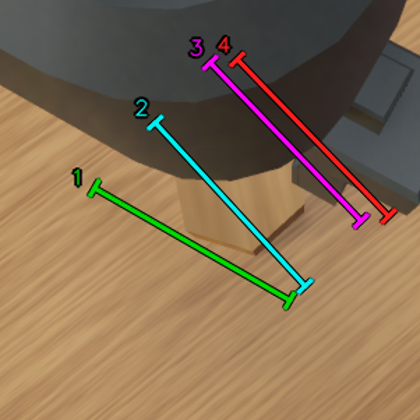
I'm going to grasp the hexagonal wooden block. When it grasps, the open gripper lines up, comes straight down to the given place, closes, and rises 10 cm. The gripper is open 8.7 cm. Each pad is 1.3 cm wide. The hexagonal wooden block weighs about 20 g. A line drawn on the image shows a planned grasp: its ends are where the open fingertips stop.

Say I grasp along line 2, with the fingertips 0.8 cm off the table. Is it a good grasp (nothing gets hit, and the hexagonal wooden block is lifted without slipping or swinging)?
Yes.
